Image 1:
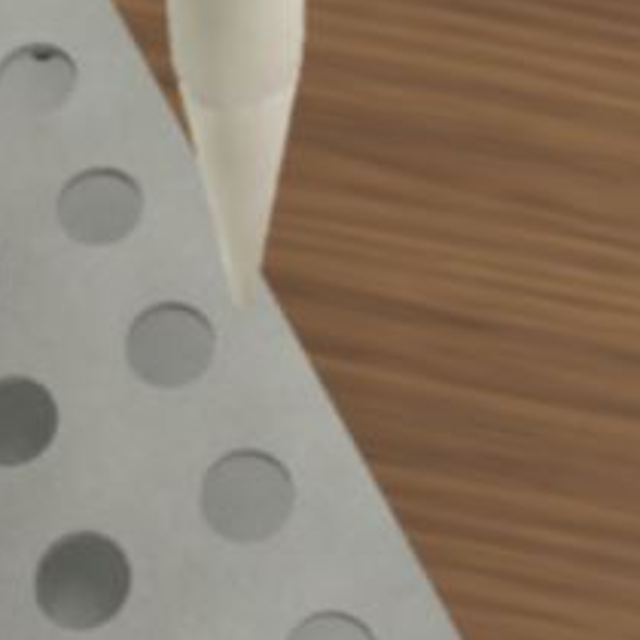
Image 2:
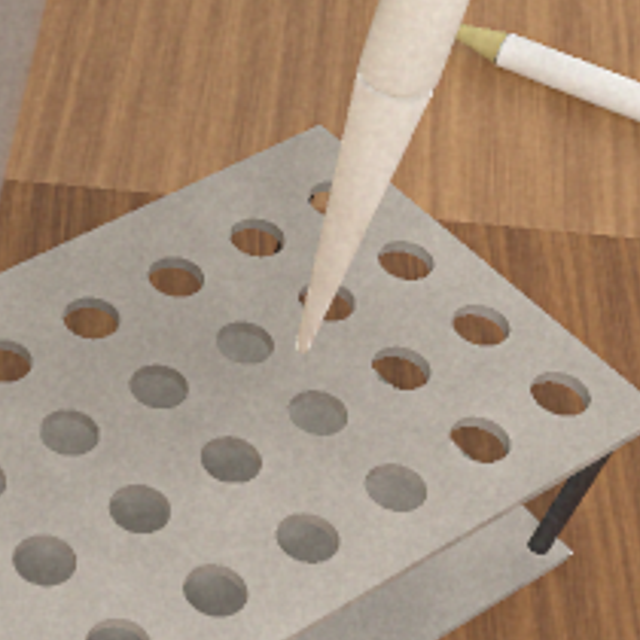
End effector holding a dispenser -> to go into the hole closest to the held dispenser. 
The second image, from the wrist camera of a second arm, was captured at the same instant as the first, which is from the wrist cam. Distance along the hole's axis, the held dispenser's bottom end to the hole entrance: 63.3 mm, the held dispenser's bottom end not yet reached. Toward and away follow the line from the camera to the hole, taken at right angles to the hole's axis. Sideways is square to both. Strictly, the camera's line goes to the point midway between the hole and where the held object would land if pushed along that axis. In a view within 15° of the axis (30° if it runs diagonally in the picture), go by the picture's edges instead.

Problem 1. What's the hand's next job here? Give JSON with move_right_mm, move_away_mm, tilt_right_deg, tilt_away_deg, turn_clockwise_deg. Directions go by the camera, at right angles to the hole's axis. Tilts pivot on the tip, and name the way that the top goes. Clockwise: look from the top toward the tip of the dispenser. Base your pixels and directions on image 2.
{"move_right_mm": -0.3, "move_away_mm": -0.3, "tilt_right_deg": 0, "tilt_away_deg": 0, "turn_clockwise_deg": 0}
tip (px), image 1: (243, 299)
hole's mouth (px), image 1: (246, 495)
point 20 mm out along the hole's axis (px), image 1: (246, 445)
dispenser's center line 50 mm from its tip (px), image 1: (236, 39)
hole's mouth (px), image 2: (215, 590)
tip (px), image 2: (301, 348)
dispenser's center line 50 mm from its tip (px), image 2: (403, 57)
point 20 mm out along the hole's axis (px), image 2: (238, 524)
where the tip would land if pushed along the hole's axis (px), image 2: (217, 589)
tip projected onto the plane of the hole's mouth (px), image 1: (245, 492)

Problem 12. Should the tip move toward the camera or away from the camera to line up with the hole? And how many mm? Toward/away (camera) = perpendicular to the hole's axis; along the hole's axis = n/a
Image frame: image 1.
toward, 0.4 mm
